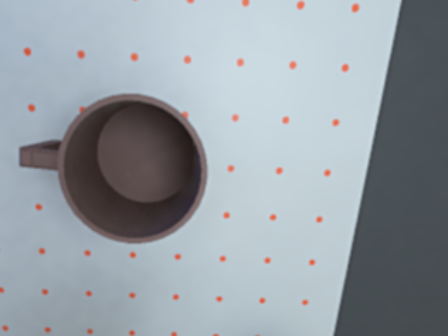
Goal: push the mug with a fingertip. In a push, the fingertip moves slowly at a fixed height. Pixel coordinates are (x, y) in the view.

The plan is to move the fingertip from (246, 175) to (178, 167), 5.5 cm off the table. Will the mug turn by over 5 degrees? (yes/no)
no
